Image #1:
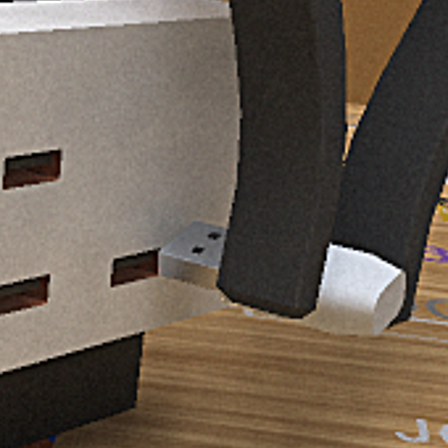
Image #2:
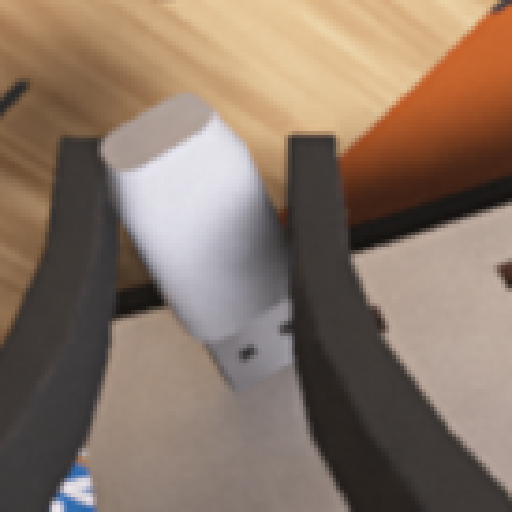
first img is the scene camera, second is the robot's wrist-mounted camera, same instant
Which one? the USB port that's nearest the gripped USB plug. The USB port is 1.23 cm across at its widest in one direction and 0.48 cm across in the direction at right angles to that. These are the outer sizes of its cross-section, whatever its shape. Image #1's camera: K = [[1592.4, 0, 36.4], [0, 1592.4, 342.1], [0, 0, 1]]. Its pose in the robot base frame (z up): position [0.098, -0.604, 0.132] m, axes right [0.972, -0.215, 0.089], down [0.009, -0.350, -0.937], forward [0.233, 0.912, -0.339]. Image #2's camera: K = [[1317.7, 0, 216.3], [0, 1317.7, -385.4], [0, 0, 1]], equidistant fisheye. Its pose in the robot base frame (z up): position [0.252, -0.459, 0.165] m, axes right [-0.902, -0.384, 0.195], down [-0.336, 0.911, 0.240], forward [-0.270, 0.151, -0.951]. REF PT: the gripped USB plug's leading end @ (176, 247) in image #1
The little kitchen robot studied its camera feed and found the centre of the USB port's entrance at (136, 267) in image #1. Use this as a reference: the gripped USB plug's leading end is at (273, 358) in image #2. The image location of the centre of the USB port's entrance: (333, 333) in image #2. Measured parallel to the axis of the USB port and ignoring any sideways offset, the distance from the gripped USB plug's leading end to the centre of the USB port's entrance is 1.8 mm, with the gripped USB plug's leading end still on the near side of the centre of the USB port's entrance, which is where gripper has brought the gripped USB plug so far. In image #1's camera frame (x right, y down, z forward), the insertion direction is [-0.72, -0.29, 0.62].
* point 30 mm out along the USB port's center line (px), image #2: (293, 148)
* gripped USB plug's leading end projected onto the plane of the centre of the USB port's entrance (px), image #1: (167, 244)
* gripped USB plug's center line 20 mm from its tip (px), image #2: (216, 249)
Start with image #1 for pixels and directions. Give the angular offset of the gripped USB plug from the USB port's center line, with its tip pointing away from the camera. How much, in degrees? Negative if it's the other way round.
-8
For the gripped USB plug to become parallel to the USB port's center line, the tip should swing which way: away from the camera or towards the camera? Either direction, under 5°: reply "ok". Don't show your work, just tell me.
away
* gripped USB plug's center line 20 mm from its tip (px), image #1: (284, 275)
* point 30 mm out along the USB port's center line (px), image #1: (287, 320)
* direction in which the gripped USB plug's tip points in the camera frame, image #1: [-0.82, -0.26, 0.52]
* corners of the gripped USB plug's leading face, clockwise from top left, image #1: (156, 251), (194, 219), (194, 242), (157, 275)
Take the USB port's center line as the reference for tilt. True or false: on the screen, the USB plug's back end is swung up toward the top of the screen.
True
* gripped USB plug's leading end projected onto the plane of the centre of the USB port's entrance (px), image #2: (275, 367)
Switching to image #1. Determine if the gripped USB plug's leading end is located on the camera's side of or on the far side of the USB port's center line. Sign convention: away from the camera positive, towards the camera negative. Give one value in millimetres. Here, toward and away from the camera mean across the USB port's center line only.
6.3
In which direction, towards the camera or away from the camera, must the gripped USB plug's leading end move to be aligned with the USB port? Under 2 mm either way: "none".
towards
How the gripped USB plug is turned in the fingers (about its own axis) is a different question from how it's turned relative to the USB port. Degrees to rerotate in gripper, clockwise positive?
+29°
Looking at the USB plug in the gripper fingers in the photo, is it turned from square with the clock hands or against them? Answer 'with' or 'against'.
against
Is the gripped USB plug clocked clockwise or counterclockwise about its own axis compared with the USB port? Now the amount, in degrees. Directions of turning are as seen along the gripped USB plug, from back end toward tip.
16° counterclockwise
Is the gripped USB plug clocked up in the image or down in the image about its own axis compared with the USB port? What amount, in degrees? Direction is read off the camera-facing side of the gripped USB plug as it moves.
16° down
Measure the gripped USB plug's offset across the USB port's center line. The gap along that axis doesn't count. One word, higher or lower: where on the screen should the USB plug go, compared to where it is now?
lower
